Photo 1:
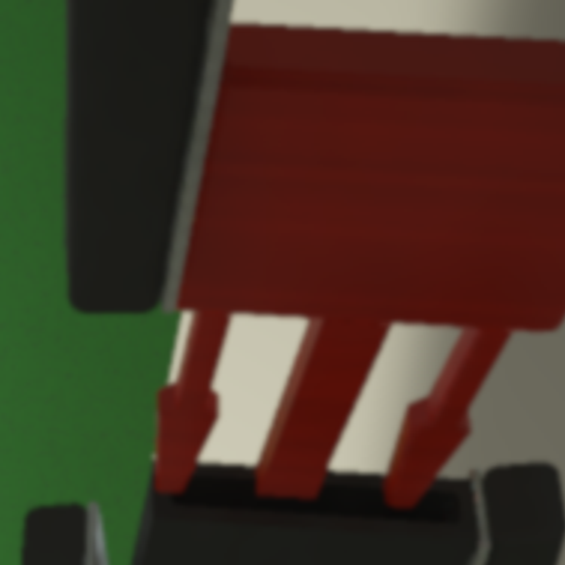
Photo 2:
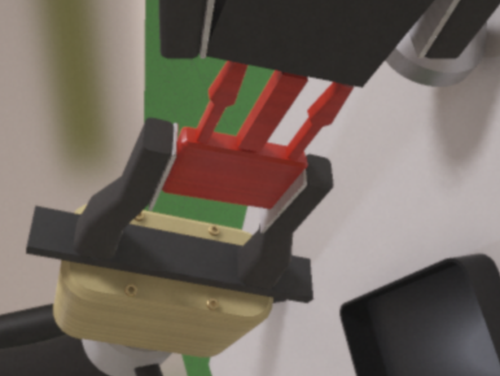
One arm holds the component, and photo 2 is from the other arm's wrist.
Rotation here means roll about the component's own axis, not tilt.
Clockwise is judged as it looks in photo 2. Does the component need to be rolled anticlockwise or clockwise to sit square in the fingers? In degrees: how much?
Clockwise, 4°
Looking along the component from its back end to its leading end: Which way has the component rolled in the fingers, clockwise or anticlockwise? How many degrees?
Clockwise, 4°
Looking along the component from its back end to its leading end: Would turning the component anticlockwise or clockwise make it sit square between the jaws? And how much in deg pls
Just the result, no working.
Anticlockwise, 4°
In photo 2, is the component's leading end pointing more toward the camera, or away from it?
Toward
